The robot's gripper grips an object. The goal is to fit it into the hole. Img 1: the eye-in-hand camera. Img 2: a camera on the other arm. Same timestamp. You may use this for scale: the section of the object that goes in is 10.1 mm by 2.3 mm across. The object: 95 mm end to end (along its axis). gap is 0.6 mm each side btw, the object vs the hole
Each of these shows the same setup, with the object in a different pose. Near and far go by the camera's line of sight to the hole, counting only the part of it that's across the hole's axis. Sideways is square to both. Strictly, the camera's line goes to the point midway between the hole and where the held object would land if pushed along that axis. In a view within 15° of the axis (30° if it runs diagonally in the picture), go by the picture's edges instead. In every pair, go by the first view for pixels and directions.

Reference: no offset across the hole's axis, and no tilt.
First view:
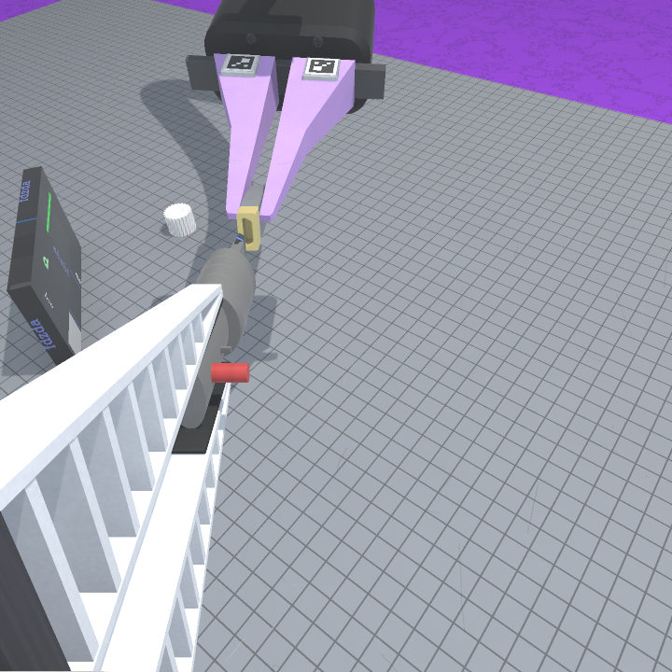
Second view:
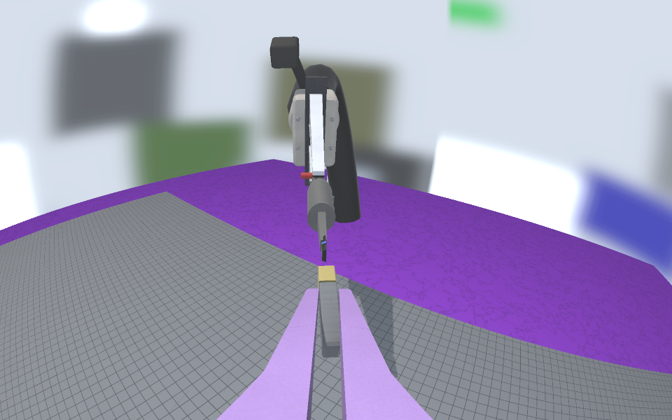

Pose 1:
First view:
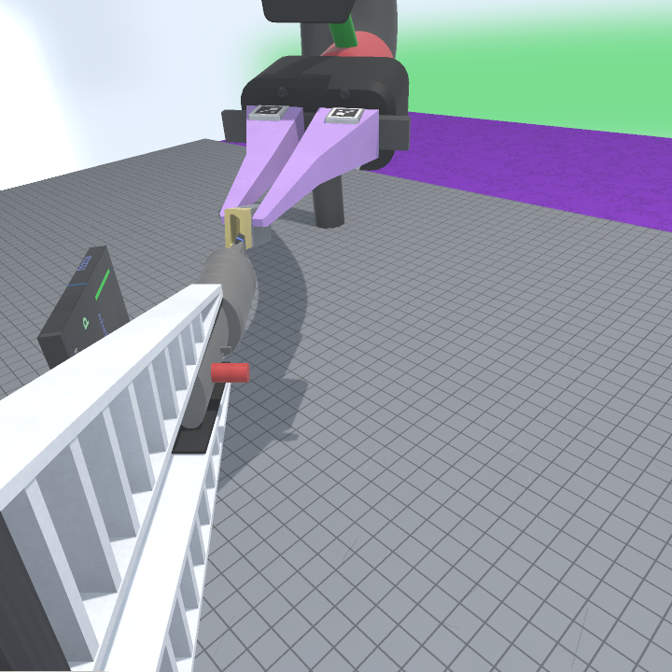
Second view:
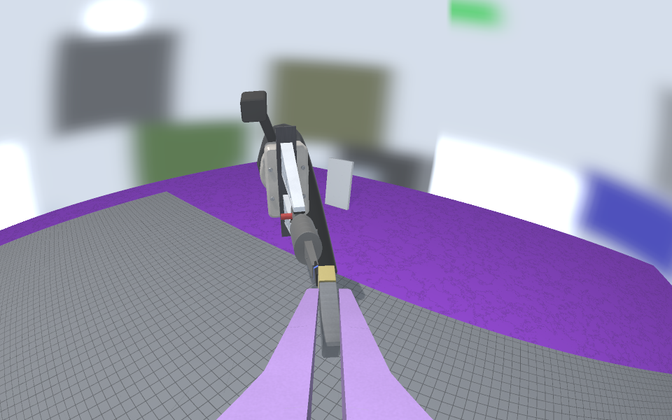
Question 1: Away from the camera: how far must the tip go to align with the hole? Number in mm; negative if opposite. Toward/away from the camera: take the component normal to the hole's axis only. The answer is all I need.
1.6
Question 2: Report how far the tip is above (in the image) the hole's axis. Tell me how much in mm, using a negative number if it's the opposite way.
-6.2
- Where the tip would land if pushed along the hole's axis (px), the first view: (244,244)

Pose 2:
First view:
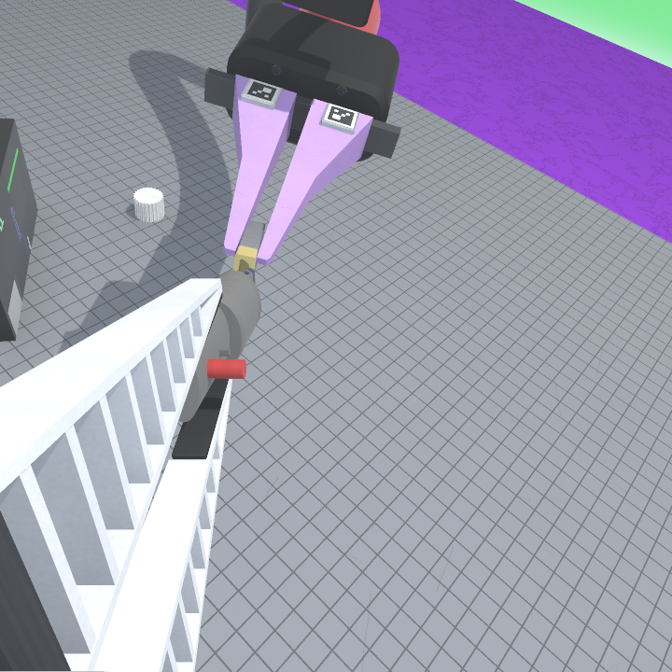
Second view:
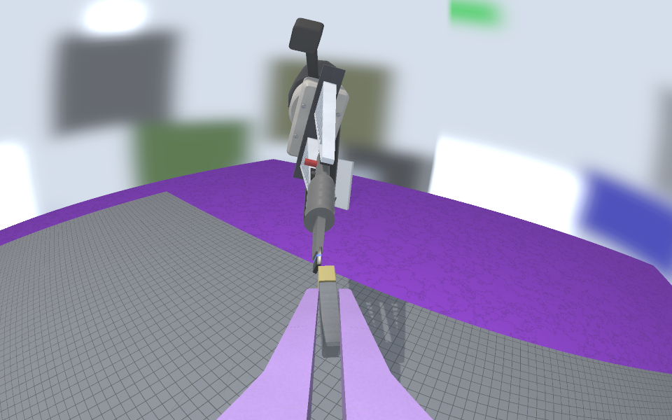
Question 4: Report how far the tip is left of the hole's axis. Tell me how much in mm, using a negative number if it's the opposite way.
-4.3
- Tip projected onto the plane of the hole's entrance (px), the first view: (253,274)
